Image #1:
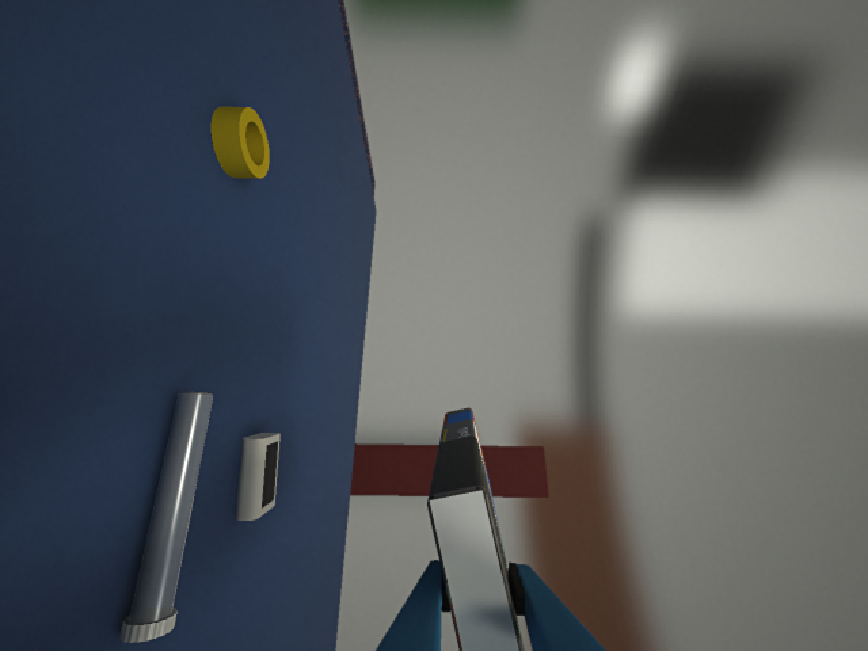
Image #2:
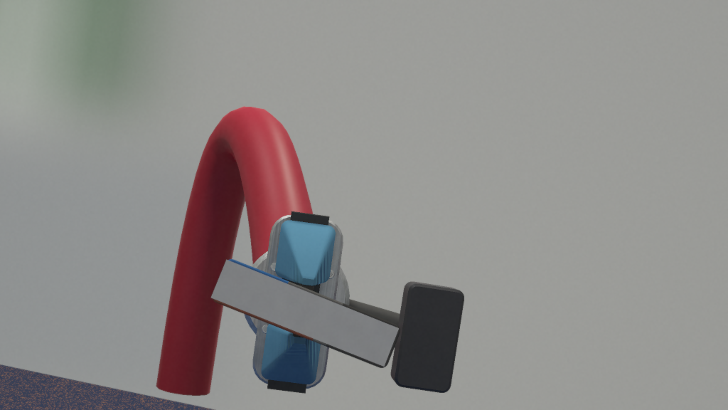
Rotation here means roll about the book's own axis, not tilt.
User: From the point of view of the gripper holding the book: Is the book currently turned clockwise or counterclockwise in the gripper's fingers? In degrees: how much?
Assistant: Counterclockwise, 14°

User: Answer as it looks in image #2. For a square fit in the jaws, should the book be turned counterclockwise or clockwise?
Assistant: Counterclockwise

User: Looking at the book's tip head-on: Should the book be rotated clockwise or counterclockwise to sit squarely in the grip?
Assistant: Counterclockwise

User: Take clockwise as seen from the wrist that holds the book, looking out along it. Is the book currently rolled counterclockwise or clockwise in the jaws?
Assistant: Counterclockwise
